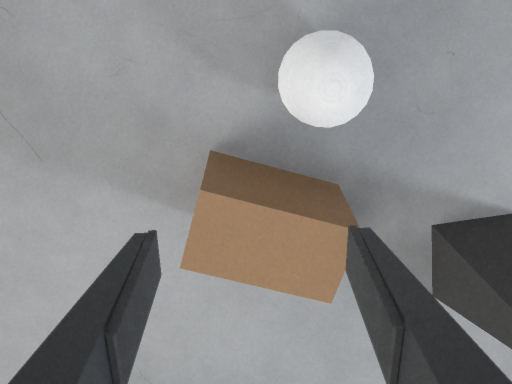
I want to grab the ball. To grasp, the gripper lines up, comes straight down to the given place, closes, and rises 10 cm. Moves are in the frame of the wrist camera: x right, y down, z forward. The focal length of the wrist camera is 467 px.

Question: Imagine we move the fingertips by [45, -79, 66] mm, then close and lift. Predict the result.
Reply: A finger hits the ball on the way in.

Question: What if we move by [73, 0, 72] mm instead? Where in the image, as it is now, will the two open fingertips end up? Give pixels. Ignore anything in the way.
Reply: [369, 230] and [487, 227]

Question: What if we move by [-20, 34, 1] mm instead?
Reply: [83, 382] and [269, 377]

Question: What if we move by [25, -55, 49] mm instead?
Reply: [256, 84] and [389, 81]

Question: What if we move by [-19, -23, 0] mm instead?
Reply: [88, 166] and [275, 162]
